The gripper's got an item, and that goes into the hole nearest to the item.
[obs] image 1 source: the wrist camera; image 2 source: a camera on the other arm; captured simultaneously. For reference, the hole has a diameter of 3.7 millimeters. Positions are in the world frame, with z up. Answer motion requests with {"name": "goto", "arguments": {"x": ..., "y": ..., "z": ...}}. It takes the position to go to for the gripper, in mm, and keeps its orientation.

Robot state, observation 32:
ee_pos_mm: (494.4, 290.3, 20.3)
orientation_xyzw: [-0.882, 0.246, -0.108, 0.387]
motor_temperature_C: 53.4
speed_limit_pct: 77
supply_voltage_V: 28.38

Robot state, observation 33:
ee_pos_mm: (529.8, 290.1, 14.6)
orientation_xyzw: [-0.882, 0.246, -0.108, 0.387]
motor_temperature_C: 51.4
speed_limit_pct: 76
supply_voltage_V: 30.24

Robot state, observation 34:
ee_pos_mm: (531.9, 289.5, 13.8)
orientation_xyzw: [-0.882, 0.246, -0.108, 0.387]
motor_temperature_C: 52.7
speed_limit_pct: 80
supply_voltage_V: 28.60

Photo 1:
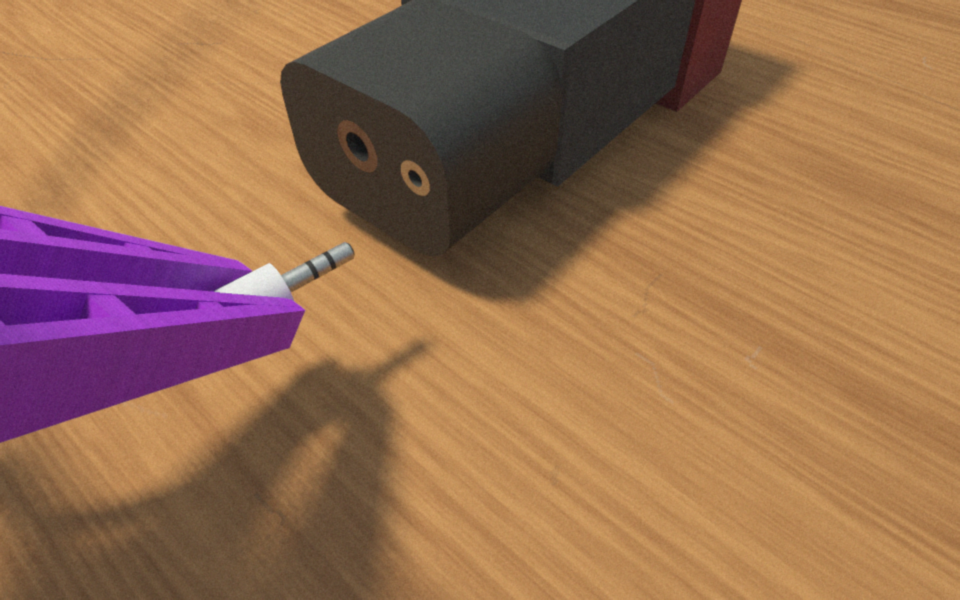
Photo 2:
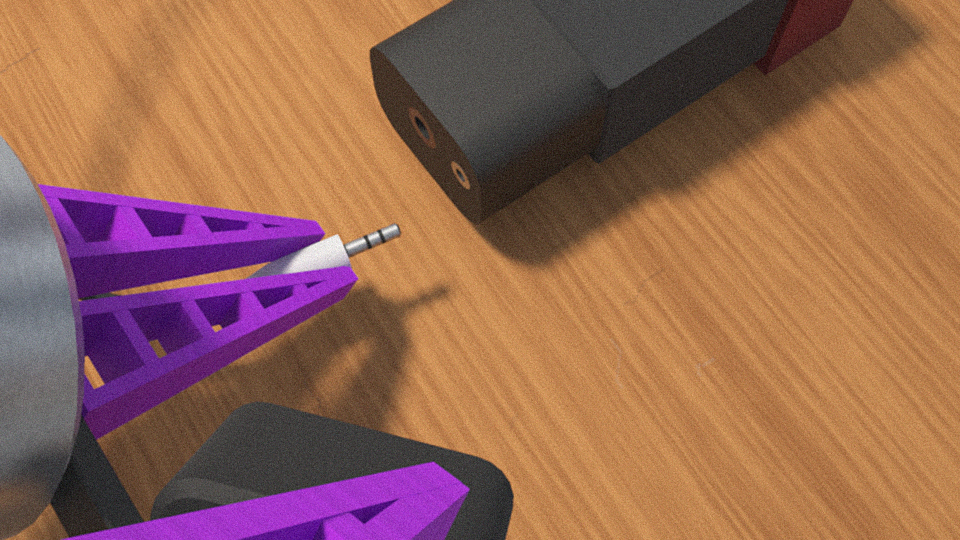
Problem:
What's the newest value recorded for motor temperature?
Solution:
52.7 C

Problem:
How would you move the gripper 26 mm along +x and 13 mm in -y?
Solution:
{"name": "goto", "arguments": {"x": 557.9, "y": 276.5, "z": 13.8}}
